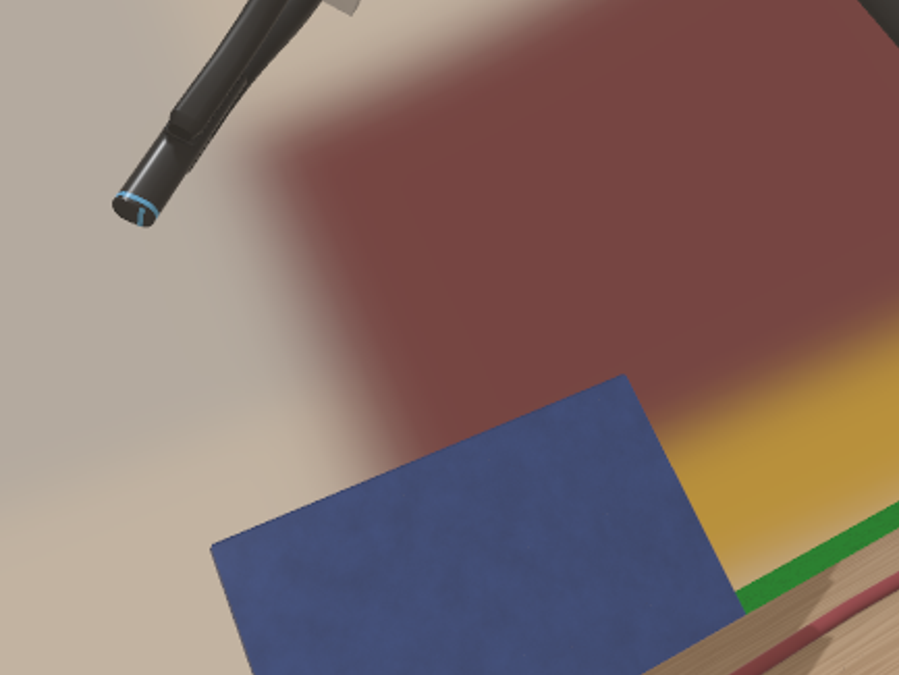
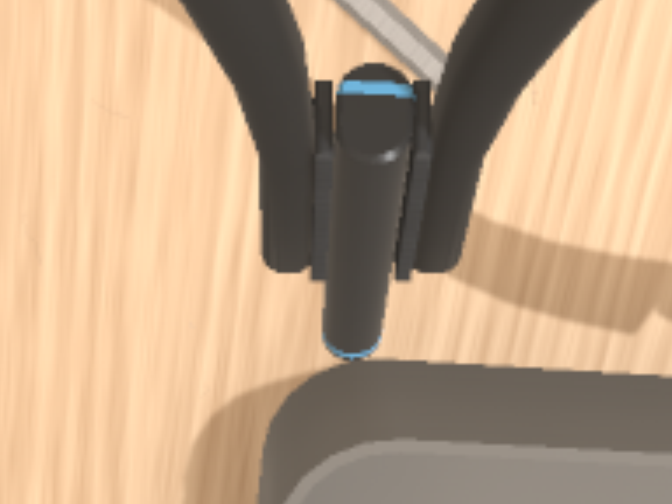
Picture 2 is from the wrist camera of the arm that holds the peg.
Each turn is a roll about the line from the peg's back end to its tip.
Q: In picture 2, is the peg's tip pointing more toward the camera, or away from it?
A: away

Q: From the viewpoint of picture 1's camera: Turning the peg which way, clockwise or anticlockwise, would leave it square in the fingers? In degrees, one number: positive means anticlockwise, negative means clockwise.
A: -3.3

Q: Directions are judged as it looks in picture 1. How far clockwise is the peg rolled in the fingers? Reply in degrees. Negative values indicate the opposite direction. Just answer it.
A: -3.3

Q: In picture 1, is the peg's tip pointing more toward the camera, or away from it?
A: toward

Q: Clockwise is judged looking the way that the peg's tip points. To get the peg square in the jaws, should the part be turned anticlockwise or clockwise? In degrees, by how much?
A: 3.3° anticlockwise
